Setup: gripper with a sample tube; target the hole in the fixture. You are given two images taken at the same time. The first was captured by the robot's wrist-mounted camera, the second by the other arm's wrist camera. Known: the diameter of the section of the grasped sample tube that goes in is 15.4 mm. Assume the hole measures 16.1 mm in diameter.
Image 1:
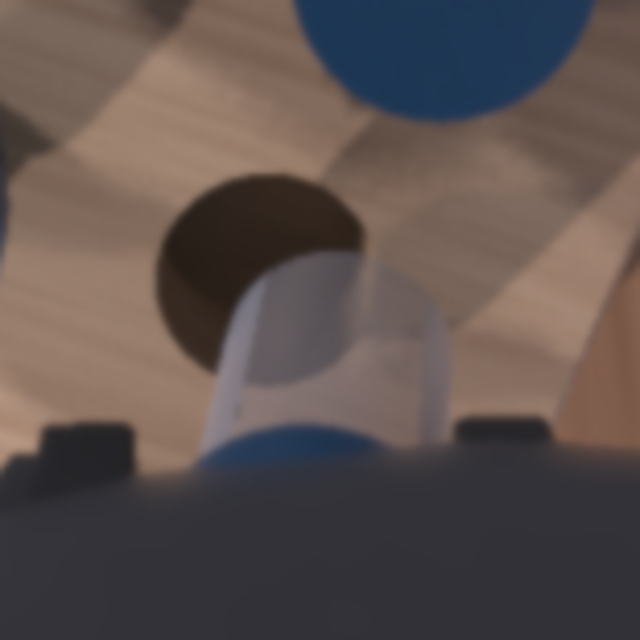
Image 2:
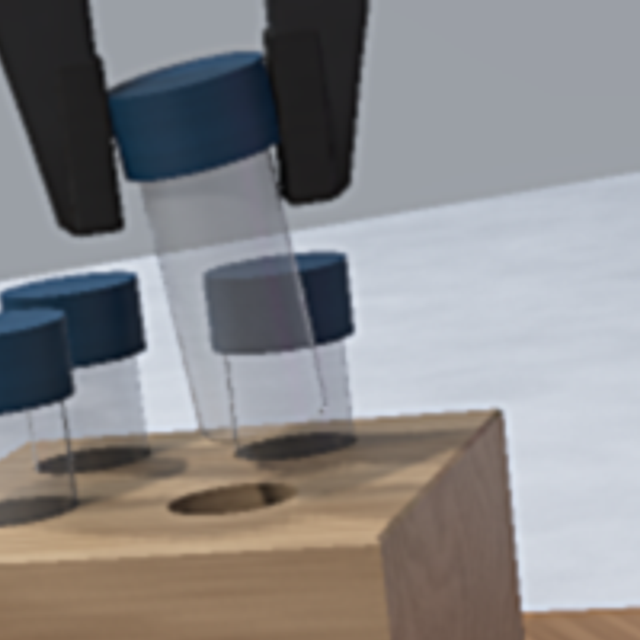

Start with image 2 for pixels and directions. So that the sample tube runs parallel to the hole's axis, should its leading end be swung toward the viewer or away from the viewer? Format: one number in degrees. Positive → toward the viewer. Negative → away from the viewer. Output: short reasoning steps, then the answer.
If it were straight, the sample tube would be seen about 79° from end-on
It's seen about 75° from end-on
Its back end leans 79 - 75 = 4° toward the viewer, so its leading end points away from the viewer
Answer: 4
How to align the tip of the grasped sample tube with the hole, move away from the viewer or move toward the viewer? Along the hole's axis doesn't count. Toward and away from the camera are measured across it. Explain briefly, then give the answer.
Image 2: leading end at x=264, y=423, hole at x=233, y=498
Image 1: leading end at x=339, y=351, hole at x=266, y=281
Let g be the gap along the axis, d the offset away from image 2's camera, and s the offset to the right in image 2
s ≈ 4.8 mm
In image 2 it looks 8.4 mm out along the axis: 0.98 g + 0.21 d = 8.4
In image 1 it looks 5.3 mm out along the axis: 0.3 g - 0.94 d + 0.14 s = 5.3
Solving: g = 9.0 mm, d = -2.0 mm
Answer: away
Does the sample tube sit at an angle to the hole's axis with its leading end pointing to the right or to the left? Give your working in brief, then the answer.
Leading end at x=264, y=423
30 mm back along its center line: x=207, y=177
If it were straight, that would be at x=234, y=168
The difference has a component of 28.6 px to the left
At about 8.72 px/mm, that's 28.6 / 8.72 = 3.3 mm
Its back end leans asin(3.3 / 30) = 6° that way, so its leading end points to the right
Answer: right
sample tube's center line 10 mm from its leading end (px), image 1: x=330, y=411
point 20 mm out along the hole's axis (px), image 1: x=276, y=373
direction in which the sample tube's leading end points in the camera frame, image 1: [0.11, -0.43, 0.89]
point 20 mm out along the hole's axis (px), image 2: x=212, y=334
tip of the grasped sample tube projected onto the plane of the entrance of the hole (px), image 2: x=273, y=497
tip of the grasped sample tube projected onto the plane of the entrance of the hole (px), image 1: x=332, y=311
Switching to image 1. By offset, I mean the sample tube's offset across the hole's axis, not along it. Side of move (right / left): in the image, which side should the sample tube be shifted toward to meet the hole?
Left
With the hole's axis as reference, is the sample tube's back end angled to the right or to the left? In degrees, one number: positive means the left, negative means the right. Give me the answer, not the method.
7
